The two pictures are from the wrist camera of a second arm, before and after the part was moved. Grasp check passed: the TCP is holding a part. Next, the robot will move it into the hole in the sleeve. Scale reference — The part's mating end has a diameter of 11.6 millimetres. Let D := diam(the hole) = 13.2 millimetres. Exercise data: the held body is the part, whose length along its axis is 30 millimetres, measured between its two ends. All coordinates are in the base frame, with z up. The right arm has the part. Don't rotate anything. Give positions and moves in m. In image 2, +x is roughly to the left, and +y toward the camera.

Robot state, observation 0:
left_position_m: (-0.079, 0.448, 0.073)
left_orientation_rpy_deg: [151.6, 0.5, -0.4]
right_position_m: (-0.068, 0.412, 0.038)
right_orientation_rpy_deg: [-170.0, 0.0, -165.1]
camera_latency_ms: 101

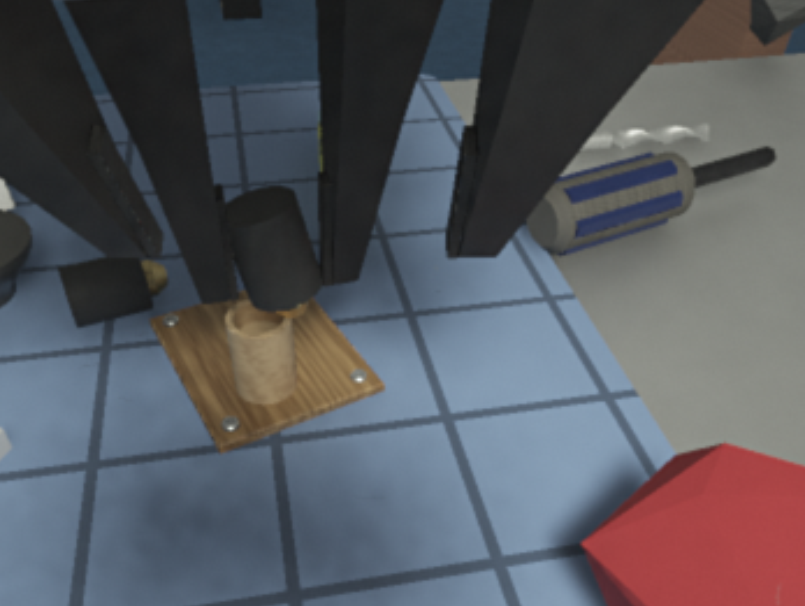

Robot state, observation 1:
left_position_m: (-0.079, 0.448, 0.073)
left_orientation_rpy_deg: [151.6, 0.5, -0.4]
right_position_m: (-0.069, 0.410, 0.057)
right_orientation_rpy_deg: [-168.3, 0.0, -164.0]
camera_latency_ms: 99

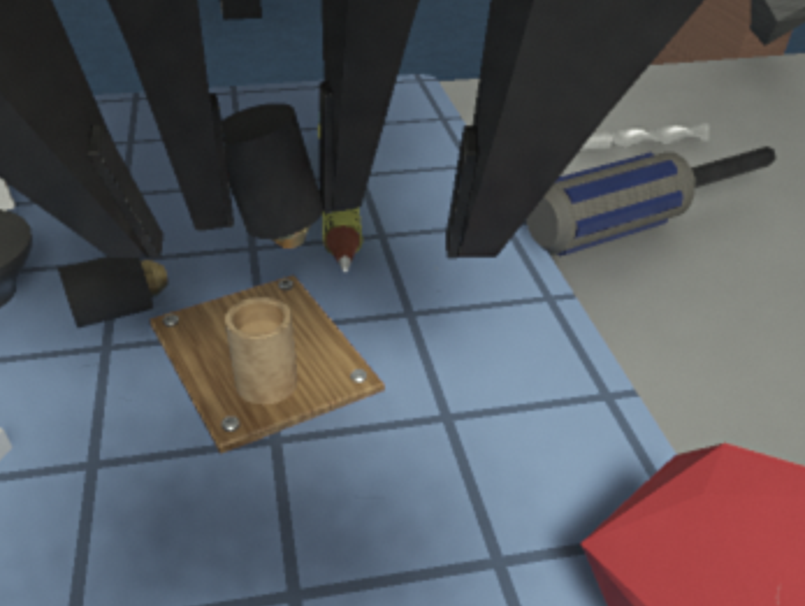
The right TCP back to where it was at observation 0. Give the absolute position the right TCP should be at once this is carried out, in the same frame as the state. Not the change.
(-0.068, 0.412, 0.038)

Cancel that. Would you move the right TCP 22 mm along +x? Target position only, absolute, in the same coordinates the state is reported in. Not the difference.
(-0.047, 0.410, 0.057)

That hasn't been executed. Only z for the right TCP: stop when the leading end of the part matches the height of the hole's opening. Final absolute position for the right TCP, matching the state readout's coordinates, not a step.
(-0.069, 0.410, 0.036)
